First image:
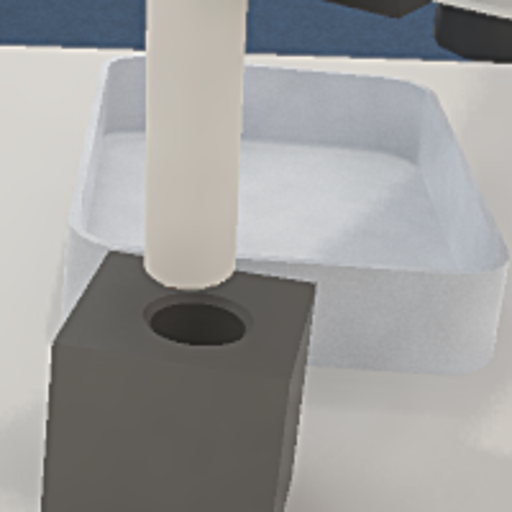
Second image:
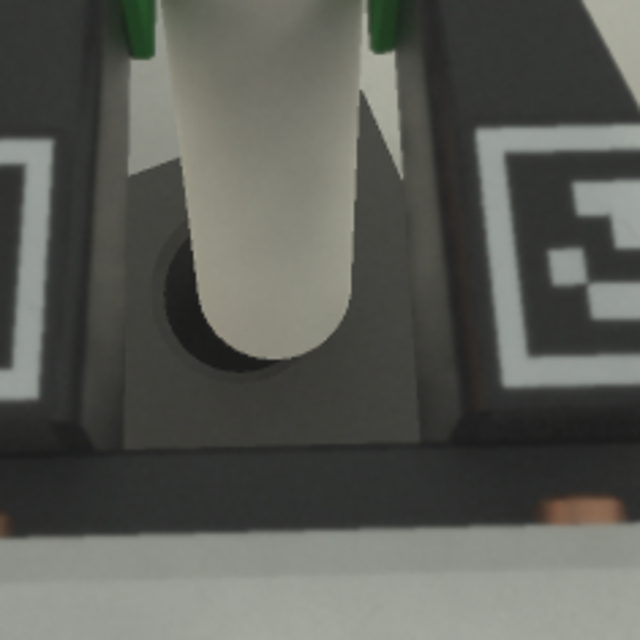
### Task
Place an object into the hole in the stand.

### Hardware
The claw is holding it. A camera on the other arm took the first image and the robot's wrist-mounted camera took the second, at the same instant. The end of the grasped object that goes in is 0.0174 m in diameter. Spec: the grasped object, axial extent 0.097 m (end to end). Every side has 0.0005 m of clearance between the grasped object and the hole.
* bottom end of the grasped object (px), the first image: x=190, y=266
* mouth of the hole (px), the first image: x=198, y=318
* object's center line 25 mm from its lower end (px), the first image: x=193, y=152
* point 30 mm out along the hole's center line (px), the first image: x=213, y=172
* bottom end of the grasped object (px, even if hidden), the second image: x=274, y=285
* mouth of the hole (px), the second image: x=239, y=288
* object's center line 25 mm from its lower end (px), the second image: x=270, y=181
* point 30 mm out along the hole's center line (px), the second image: x=233, y=208
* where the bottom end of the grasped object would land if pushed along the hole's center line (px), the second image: x=274, y=306
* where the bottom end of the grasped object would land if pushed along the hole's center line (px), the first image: x=185, y=307

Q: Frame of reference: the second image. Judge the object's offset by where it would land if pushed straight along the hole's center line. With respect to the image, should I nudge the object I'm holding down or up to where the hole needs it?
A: up

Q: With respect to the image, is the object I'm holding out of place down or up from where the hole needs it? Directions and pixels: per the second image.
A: down

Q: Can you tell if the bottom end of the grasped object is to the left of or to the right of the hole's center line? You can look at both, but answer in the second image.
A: right

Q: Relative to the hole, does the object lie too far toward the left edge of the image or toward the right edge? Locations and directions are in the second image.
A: It lies too far toward the right edge.

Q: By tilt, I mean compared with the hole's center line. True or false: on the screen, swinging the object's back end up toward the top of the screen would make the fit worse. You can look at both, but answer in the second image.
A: True

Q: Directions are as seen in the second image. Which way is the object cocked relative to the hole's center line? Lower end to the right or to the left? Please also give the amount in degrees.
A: 0.8° right
